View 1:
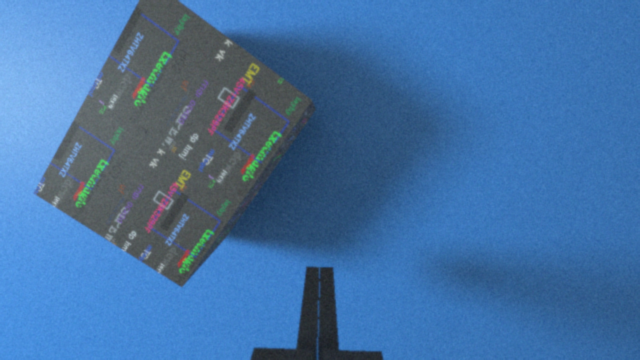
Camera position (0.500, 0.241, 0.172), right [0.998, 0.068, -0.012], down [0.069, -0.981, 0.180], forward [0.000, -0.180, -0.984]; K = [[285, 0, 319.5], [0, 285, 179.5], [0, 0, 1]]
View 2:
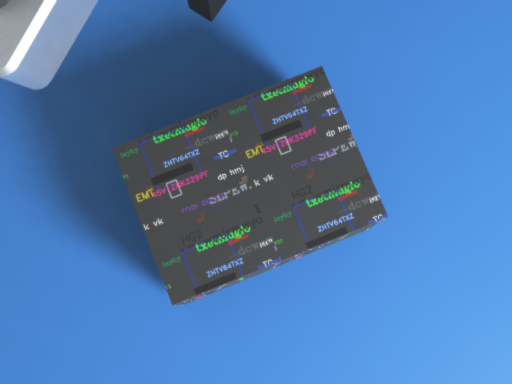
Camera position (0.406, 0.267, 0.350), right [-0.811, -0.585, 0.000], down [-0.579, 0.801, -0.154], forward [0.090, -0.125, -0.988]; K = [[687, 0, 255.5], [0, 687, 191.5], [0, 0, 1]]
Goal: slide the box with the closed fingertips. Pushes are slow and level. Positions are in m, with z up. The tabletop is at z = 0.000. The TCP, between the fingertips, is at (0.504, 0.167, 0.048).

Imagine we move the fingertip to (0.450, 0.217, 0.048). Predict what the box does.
It slides along with almost no turn.

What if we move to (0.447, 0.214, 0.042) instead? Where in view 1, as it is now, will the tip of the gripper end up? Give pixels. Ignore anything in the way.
(204, 177)

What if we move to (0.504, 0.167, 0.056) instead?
(319, 296)

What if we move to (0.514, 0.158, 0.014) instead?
(337, 270)

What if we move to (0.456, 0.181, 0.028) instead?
(232, 236)

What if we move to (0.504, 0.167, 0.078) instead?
(319, 331)
